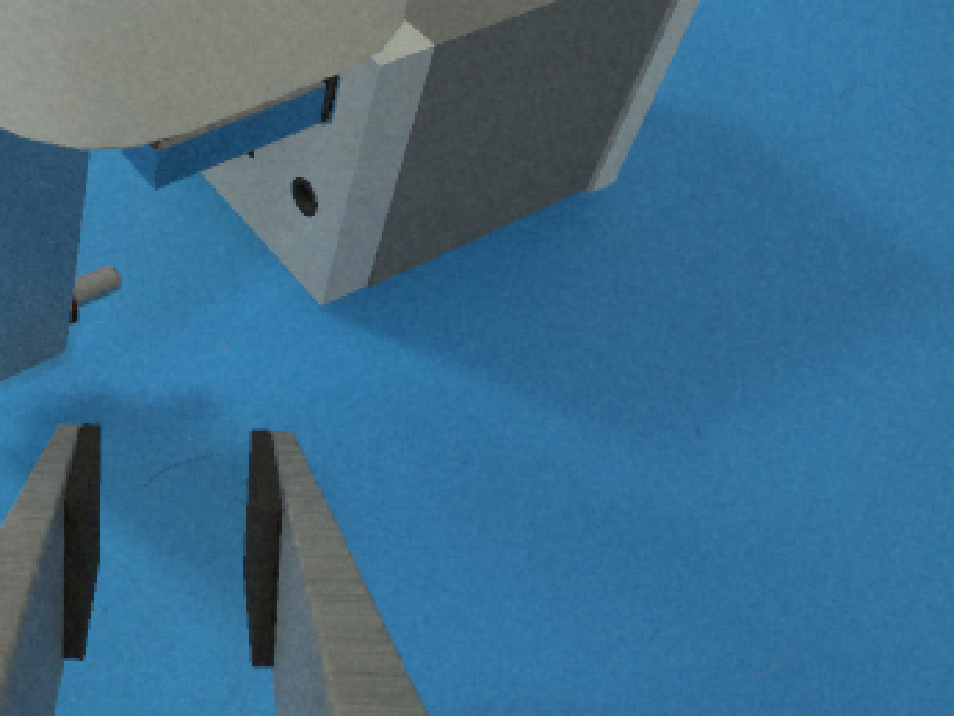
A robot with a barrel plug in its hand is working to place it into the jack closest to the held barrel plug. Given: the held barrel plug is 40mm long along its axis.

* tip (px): [116, 276]
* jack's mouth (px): [304, 196]
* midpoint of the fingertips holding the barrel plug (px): [3, 337]
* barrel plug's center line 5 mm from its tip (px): [94, 286]
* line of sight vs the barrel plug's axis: 73°
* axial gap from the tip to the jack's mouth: 45.3 mm
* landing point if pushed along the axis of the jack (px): [302, 200]
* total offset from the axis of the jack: 1.4 mm
